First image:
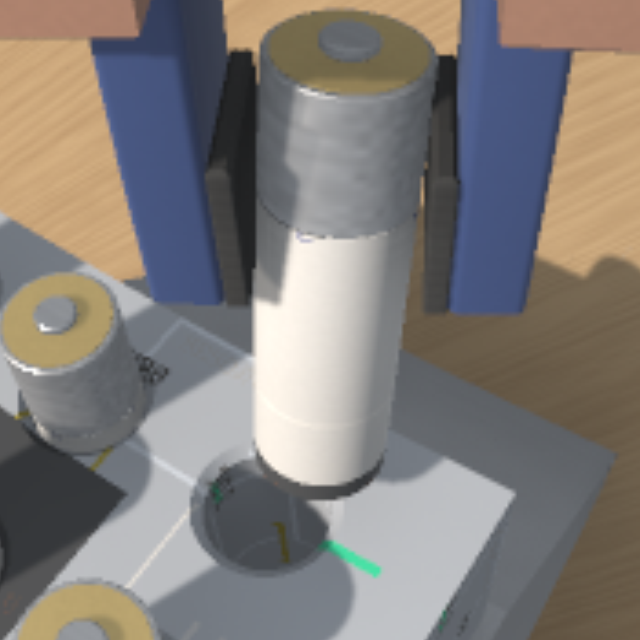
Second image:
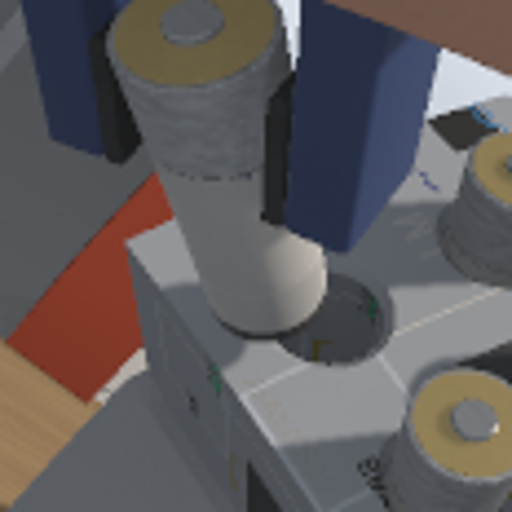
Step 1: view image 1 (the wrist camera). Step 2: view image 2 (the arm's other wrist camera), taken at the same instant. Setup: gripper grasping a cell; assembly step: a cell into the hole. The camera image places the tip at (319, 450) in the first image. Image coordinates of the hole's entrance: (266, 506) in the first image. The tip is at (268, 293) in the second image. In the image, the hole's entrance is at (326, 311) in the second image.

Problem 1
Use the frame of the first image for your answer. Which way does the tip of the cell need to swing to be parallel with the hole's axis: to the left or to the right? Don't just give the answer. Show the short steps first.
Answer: Tip at (319, 450)
50 mm back along its center line: (349, 48)
If it were straight, that would be at (296, 103)
The difference has a component of 63.5 px to the right
At about 13.08 px/mm, that's 63.5 / 13.08 = 4.9 mm
Its rear end leans asin(4.9 / 50) = 6° that way, so its tip points to the left
So: right
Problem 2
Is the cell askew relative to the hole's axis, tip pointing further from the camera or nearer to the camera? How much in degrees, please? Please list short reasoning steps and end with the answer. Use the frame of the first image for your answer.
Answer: Tip at (319, 450)
50 mm back along its center line: (349, 48)
If it were straight, that would be at (296, 103)
The difference has a component of 57.1 px further from the camera
At about 8.46 px/mm, that's 57.1 / 8.46 = 6.7 mm
Its rear end leans asin(6.7 / 50) = 8° that way, so its tip points nearer to the camera
So: 8 degrees nearer
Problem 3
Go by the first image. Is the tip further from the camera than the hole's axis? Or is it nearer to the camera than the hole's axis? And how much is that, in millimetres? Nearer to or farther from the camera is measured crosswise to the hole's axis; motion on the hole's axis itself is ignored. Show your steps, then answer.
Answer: The first image: tip at (319, 450), hole at (266, 506)
The second image: tip at (268, 293), hole at (326, 311)
Let g be the gap along the axis, d the offset away from the first image's camera, and s the offset to the right in the first image
s ≈ 6.6 mm
In the first image it looks 5.1 mm out along the axis: 0.46 g + 0.89 d - 0.05 s = 5.1
In the second image it looks 1.4 mm out along the axis: 0.55 g - 0.82 d + 0.17 s = 1.4
Solving: g = 5.4 mm, d = 3.3 mm
So: 3.3 mm further
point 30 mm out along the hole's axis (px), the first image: (239, 353)
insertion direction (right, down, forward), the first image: [-0.01, 0.70, 0.71]
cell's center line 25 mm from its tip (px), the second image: (238, 183)
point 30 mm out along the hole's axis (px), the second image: (346, 163)
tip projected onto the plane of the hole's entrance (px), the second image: (267, 316)
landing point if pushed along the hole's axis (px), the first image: (321, 474)
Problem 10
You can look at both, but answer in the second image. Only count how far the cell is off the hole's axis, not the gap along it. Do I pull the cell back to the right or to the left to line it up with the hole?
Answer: right
